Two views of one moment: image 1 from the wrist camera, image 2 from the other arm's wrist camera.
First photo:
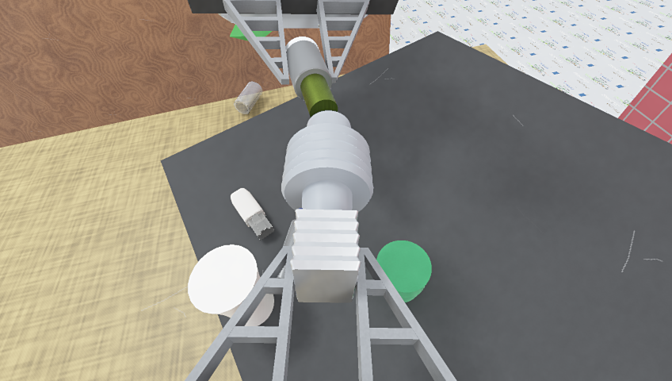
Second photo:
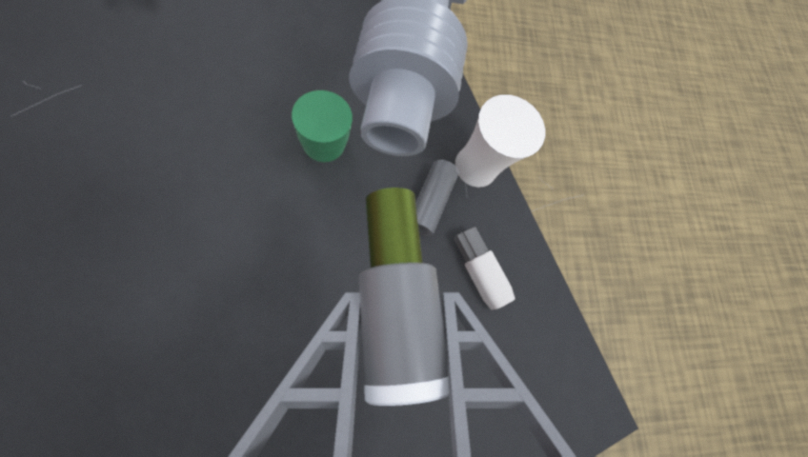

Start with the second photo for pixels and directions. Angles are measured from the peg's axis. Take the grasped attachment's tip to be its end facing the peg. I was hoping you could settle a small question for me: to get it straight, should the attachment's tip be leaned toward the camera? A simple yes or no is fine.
Yes
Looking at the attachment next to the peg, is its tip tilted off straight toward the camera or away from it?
Its tip is tilted off away from the camera.
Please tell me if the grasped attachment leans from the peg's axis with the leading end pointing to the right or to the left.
Left
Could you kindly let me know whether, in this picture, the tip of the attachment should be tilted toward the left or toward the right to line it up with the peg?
The tip should be tilted toward the right.
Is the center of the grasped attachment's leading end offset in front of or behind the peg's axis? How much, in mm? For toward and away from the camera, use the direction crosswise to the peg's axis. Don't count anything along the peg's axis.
In front, 4 mm
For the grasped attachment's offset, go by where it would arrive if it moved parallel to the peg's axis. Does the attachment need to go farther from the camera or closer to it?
Farther from the camera, by 4 mm.
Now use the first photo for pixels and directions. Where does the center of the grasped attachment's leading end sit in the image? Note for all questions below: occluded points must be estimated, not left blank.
(328, 128)
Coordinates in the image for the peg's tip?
(323, 111)
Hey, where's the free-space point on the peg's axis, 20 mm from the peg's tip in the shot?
(335, 139)
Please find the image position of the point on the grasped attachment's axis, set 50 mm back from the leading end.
(326, 222)
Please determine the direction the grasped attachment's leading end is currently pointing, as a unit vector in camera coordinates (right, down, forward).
[0.00, -0.77, 0.64]
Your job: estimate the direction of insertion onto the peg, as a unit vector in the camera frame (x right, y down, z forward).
[-0.27, -0.78, 0.57]
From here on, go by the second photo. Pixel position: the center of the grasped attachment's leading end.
(392, 140)
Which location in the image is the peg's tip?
(390, 197)
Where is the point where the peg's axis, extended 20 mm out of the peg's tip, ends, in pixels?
(384, 138)
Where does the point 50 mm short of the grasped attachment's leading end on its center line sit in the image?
(421, 10)
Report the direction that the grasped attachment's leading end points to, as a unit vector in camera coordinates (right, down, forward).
[-0.19, 0.94, -0.28]
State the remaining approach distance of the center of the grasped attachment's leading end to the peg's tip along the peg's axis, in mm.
17 mm
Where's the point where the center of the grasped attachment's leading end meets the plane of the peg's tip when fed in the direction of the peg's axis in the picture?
(397, 191)
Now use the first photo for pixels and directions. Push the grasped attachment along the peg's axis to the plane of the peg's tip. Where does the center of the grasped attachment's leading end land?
(319, 105)
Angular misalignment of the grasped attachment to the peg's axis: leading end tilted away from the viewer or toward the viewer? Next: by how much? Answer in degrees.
Away, 8 degrees
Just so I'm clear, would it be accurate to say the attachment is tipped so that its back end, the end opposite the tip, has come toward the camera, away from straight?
Yes
